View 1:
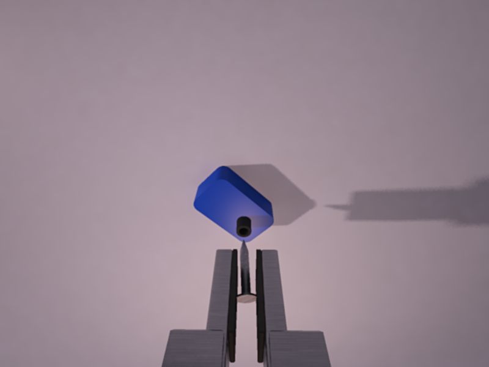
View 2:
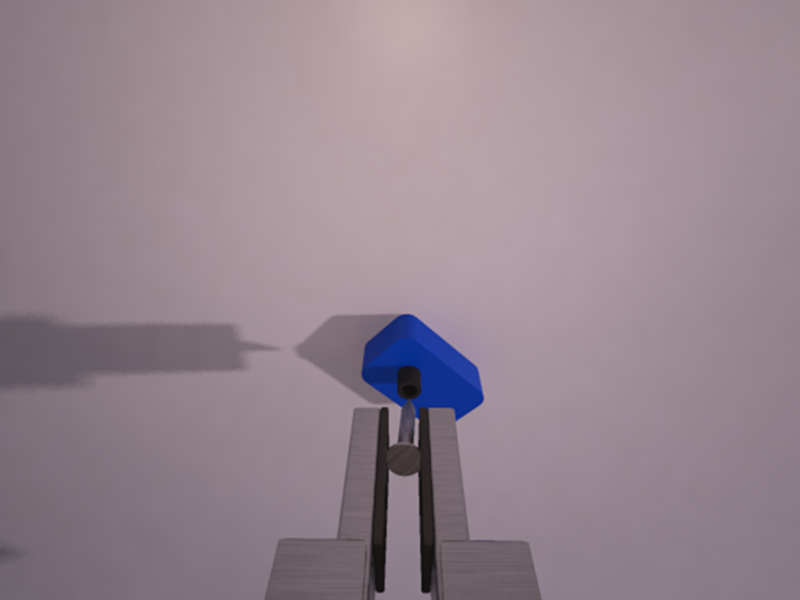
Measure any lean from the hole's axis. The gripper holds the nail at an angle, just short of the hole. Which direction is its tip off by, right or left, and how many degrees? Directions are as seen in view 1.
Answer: Left, 3 degrees
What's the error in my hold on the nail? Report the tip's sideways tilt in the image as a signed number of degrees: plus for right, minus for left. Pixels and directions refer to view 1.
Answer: -3°
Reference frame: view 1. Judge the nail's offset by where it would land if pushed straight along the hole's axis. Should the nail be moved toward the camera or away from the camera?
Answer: toward the camera
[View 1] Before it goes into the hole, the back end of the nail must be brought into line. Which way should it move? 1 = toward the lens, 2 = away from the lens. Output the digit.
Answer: 1
